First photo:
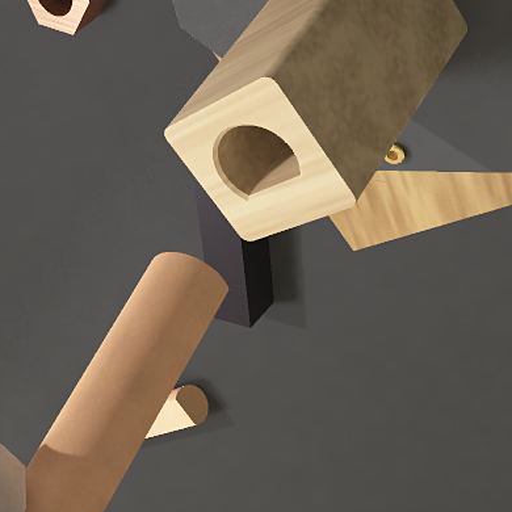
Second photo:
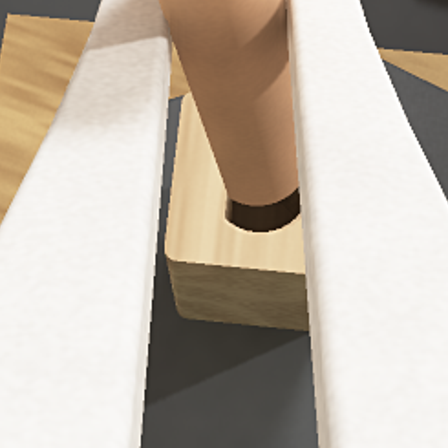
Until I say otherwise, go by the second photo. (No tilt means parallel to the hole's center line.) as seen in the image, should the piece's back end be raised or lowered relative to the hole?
it should be lowered.
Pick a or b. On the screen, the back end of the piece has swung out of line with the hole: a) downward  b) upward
b
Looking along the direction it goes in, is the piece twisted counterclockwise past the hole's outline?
Yes.
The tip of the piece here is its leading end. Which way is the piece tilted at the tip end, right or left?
Right
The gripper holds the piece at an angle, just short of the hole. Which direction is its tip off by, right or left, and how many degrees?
Right, 6 degrees
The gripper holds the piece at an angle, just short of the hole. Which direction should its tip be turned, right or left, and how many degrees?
Left, 6 degrees
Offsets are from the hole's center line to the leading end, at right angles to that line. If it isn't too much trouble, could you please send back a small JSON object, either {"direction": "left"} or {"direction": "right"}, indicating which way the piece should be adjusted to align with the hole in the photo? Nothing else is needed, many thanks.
{"direction": "right"}
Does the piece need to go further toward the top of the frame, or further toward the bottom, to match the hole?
Further toward the top
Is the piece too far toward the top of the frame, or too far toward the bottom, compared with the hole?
Too far toward the bottom
